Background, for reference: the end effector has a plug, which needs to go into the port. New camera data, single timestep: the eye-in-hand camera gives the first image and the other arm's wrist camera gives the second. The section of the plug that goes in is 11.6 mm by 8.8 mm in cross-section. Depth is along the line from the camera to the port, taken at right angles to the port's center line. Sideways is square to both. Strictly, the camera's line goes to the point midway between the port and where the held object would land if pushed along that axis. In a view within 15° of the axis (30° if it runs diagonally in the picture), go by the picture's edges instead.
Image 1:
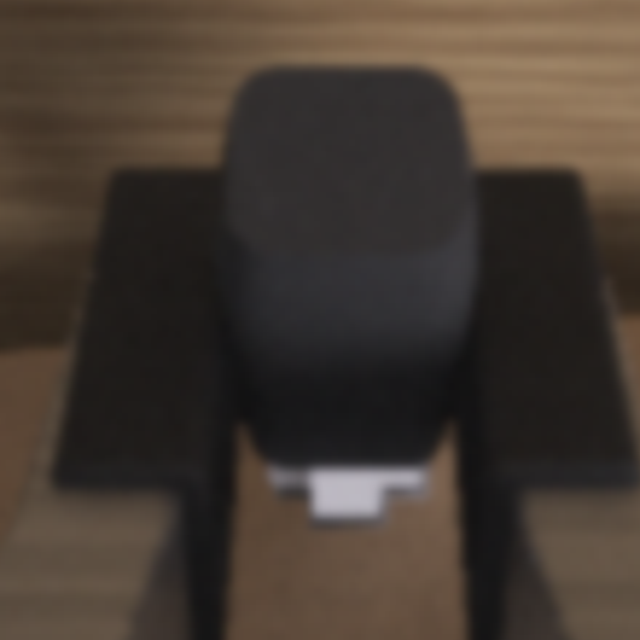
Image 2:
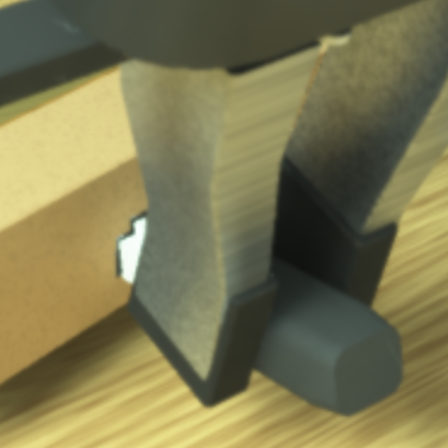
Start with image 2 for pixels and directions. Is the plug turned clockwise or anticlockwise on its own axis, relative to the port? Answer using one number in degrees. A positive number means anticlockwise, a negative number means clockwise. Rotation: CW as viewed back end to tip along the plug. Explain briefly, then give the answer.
Across its tip, its midline runs from (146,223) to (152,271)
Matched to the port, that would run from (148,222) to (151,271)
So it's rolled about 3° anticlockwise
=> 3
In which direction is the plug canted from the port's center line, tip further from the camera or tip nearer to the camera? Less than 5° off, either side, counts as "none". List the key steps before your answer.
If it were straight, the plug would be seen about 58° from end-on
It's seen about 41° from end-on
Its back end leans 58 - 41 = 17° nearer to the camera, so its tip points further from the camera
=> Further
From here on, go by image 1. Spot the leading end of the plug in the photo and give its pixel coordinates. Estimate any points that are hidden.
(346,442)
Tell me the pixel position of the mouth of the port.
(352,450)
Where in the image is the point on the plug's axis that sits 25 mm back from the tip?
(346,337)
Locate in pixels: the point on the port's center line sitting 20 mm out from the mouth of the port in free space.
(283,329)
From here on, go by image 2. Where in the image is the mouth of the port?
(140,243)
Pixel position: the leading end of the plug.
(149,247)
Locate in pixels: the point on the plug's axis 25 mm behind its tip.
(243,300)
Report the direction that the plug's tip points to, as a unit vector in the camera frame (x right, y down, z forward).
[-0.56, -0.16, 0.81]
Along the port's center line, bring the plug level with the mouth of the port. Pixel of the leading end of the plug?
(140,242)
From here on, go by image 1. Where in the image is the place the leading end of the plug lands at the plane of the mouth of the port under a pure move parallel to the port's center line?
(353,453)
